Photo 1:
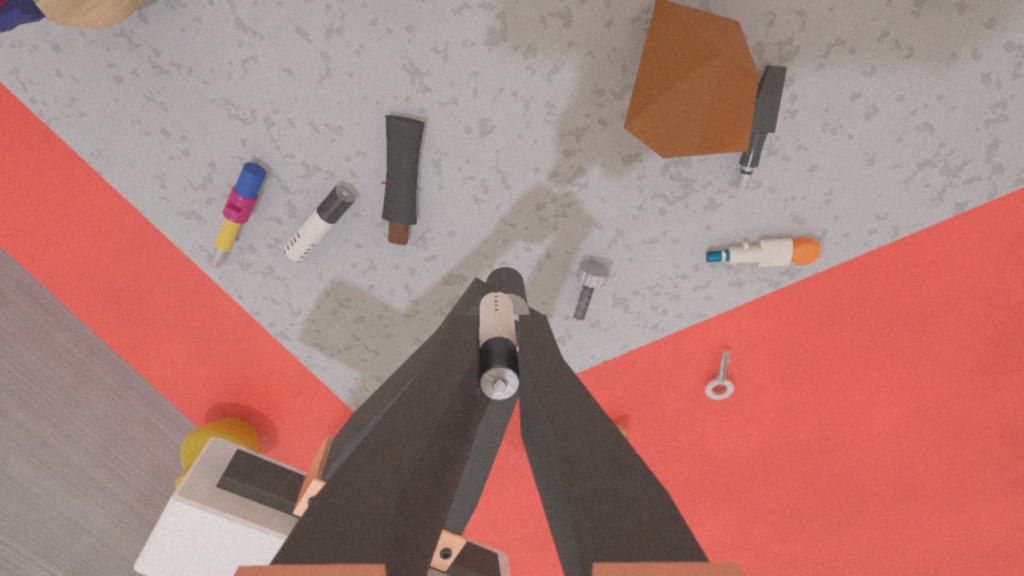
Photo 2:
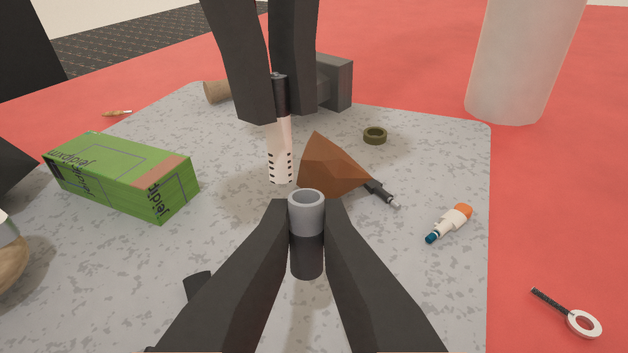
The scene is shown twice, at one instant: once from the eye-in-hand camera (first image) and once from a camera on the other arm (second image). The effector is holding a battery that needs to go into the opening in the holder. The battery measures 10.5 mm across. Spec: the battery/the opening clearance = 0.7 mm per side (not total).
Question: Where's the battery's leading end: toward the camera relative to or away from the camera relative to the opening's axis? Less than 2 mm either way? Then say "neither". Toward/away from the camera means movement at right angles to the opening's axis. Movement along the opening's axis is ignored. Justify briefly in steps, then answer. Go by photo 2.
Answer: Photo 2: tip at (281, 179), opening at (306, 196)
Photo 1: tip at (496, 306), opening at (509, 334)
Let g be the gap along the axis, d the offset away from photo 2's camera, and s the offset to the right in photo 2
s ≈ -10.2 mm
In photo 2 it looks 7.5 mm out along the axis: 0.87 g + 0.5 d + 0.02 s = 7.5
In photo 1 it looks -9.4 mm out along the axis: 0.51 g - 0.71 d + 0.48 s = -9.4
Solving: g = 3.7 mm, d = 9.0 mm
Answer: Away
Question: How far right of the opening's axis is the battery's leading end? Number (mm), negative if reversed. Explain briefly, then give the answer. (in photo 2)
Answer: Tip at (281, 179), opening at (306, 196)
Gap along the axis ≈ 3.7 mm
Pushed straight in, it lands at (282, 187)
Its miss has a component of 23.8 px left
Scale that way ≈ 2.32 px/mm
Offset = 23.8 / 2.32 = 10.3 mm
Answer: -10.3
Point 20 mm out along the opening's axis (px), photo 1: (512, 367)
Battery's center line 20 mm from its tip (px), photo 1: (497, 336)
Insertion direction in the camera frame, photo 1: [-0.05, -0.43, 0.90]
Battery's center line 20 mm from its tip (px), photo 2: (278, 136)
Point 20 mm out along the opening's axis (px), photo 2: (305, 152)
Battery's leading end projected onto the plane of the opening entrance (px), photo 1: (496, 300)
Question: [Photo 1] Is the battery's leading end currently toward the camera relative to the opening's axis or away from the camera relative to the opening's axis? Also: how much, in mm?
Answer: 13.1 mm toward
